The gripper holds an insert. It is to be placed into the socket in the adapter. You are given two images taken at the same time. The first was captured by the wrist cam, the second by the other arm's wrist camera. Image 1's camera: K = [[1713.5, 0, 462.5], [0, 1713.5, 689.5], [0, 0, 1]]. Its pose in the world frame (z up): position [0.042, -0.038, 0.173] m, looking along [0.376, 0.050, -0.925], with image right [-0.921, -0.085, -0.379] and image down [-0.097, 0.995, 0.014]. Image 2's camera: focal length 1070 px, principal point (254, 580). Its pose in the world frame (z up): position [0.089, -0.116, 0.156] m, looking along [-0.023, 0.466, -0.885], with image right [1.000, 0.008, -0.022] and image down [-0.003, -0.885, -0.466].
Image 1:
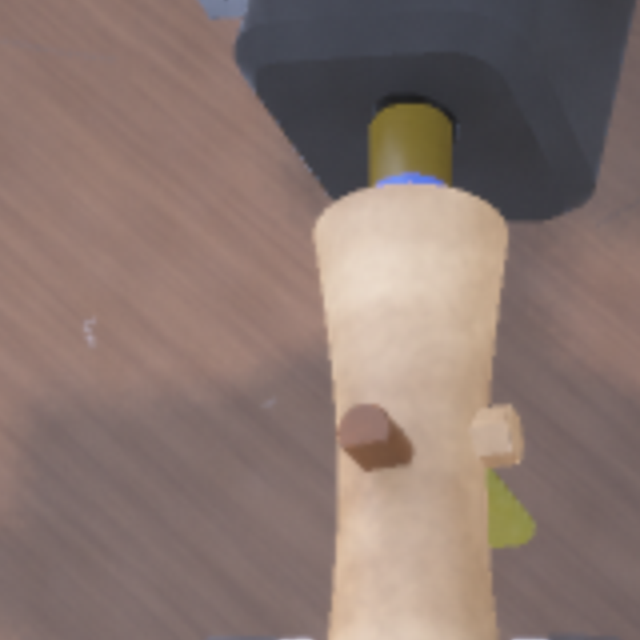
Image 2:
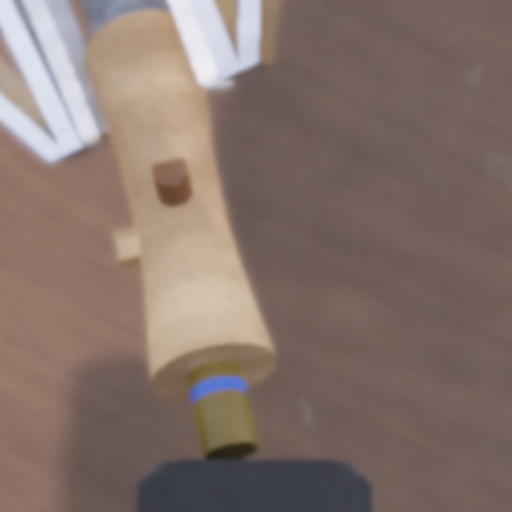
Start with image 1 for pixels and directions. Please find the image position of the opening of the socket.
(416, 121)

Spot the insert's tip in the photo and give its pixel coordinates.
(410, 127)

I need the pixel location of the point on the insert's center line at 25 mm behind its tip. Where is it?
(412, 530)

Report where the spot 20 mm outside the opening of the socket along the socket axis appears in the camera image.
(338, 425)

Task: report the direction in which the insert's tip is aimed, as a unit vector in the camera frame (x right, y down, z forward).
[-0.01, -0.96, 0.28]

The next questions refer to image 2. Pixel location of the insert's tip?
(231, 452)

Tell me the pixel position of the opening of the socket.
(240, 476)

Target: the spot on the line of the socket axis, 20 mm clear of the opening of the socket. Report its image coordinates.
(241, 252)

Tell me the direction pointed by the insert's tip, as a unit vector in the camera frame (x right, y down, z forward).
[0.21, 0.96, -0.21]

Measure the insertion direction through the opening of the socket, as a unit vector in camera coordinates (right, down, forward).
[0.00, 0.99, -0.13]

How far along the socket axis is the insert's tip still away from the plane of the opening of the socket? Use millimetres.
1.6 mm

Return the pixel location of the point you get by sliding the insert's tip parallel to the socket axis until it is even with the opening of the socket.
(231, 472)

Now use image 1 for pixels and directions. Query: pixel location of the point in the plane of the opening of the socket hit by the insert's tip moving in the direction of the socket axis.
(417, 103)

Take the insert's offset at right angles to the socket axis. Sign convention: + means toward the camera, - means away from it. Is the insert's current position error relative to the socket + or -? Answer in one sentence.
The error is +.

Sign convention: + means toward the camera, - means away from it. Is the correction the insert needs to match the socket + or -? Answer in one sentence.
The correction is -.

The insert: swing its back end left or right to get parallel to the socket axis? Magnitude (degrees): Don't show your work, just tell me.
Left, 12.6°

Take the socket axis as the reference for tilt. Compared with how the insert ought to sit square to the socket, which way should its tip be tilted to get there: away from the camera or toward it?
Toward it

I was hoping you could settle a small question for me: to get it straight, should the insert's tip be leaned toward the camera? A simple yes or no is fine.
Yes
